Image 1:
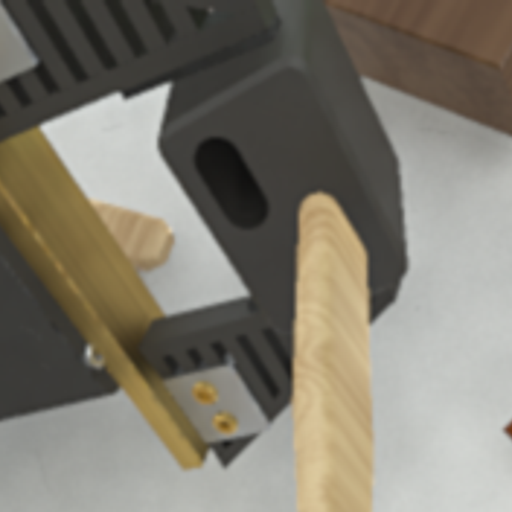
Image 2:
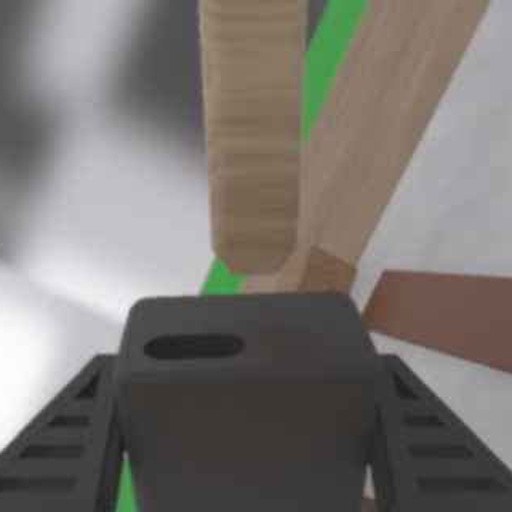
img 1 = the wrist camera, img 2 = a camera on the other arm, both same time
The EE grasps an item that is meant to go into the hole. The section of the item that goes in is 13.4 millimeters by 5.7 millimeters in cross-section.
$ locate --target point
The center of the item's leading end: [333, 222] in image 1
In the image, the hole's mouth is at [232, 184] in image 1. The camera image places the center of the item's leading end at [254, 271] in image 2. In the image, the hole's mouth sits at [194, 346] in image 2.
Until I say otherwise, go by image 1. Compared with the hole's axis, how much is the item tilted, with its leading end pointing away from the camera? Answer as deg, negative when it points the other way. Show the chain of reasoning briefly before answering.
If it were straight, the item would be seen about 27° from end-on
It's seen about 27° from end-on
Its tail end leans 27 - 27 = 0°
Final answer: 0
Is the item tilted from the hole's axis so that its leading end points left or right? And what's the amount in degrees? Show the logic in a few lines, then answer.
Leading end at [333, 222]
50 mm back along its center line: [334, 426]
If it were straight, that would be at [334, 426]
The difference has a component of 0.0 px left
At about 8.31 px/mm, that's 0.0 / 8.31 = 0.0 mm
Its tail end leans asin(0.0 / 50) = 0° that way
Final answer: 0 deg
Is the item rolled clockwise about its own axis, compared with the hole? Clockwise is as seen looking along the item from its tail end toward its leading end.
No
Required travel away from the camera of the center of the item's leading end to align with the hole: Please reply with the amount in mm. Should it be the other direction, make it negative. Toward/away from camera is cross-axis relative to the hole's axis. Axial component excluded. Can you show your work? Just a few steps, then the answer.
Image 1: leading end at [333, 222], hole at [232, 184]
Image 2: leading end at [254, 271], hole at [194, 346]
Let g be the gap along the axis, d the offset away from image 1's camera, and s the offset to the right in image 1
s ≈ 15.5 mm
In image 1 it looks 2.2 mm out along the axis: 0.43 g + 0.9 d - 0.09 s = 2.2
In image 2 it looks 11.1 mm out along the axis: 0.87 g - 0.3 d + 0.4 s = 11.1
Solving: g = 6.0 mm, d = 1.1 mm
Final answer: -1.1
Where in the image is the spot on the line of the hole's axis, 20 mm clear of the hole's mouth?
[223, 251]
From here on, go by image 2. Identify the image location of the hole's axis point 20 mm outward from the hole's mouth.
[184, 209]
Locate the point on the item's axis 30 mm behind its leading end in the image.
[253, 52]
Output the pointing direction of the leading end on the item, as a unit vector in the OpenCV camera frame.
[0.01, 0.83, 0.56]
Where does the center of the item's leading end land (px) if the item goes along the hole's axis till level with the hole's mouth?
[255, 306]
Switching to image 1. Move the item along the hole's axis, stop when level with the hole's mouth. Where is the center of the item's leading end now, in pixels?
[333, 202]
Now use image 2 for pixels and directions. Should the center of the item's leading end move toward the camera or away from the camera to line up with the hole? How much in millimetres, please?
Toward, 12.3 mm
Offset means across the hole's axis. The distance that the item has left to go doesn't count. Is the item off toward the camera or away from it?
away
